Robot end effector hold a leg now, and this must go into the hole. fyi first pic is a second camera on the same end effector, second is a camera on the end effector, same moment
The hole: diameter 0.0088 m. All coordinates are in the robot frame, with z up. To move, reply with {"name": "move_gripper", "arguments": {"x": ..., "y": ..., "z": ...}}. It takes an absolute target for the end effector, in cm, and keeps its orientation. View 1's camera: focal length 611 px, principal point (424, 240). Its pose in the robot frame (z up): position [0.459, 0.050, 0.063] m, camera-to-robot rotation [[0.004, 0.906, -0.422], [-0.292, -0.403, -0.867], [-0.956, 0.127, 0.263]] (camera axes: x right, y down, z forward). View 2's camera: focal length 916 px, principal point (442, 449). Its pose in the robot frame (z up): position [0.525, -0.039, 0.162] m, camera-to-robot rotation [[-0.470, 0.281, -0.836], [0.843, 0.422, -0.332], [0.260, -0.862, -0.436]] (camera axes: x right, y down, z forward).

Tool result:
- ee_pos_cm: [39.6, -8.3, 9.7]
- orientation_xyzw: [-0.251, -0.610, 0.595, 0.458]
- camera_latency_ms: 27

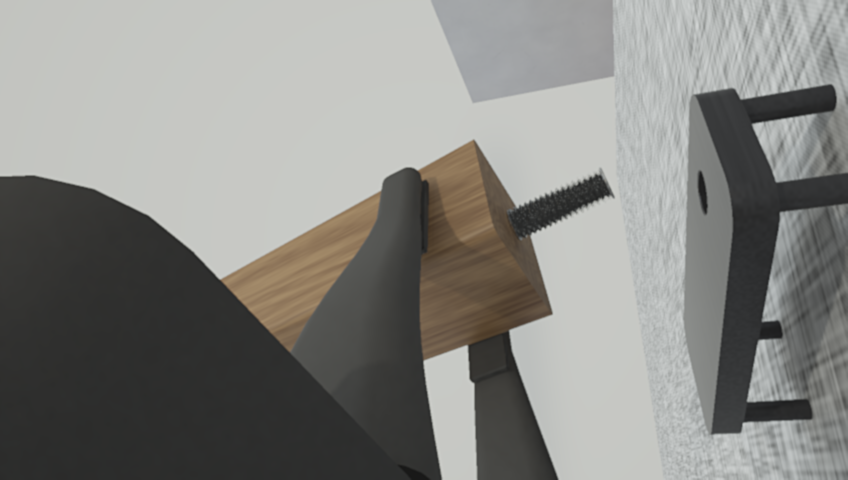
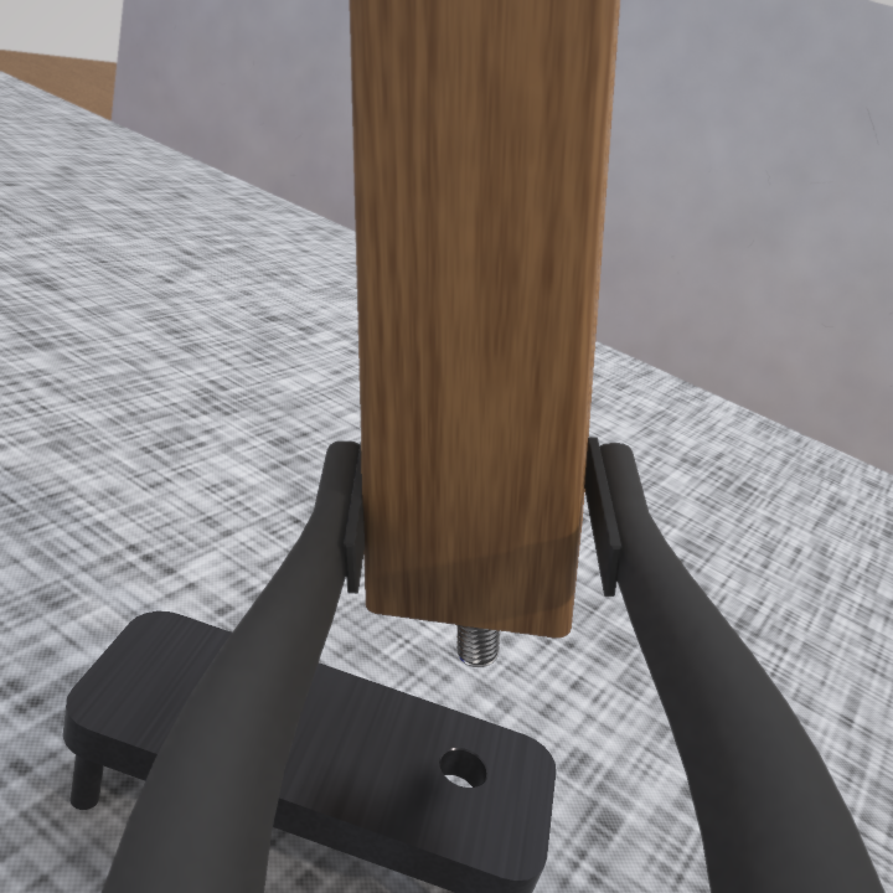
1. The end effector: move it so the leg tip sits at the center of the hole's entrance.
{"name": "move_gripper", "arguments": {"x": 40.5, "y": -7.6, "z": 8.0}}
